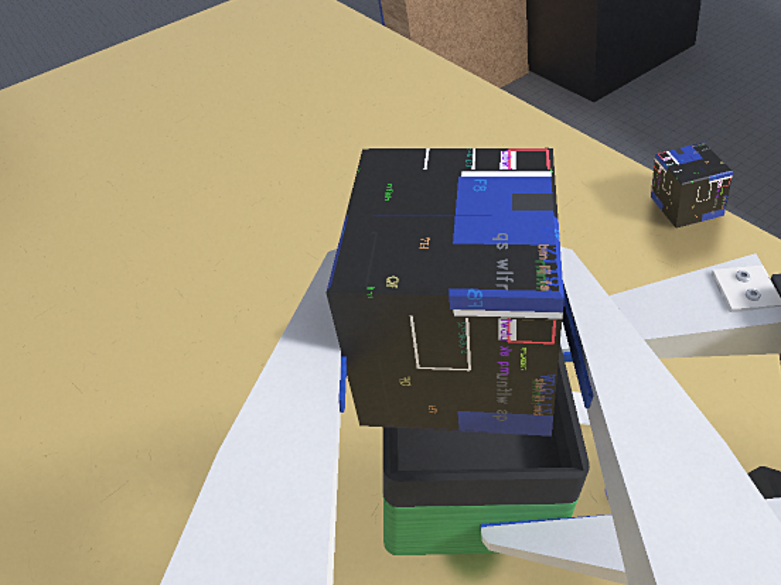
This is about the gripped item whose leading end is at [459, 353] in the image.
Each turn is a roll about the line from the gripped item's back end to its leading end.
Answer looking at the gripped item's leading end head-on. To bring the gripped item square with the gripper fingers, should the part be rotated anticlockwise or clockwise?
Clockwise
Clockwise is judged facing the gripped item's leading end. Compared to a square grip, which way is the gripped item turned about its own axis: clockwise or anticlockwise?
Anticlockwise
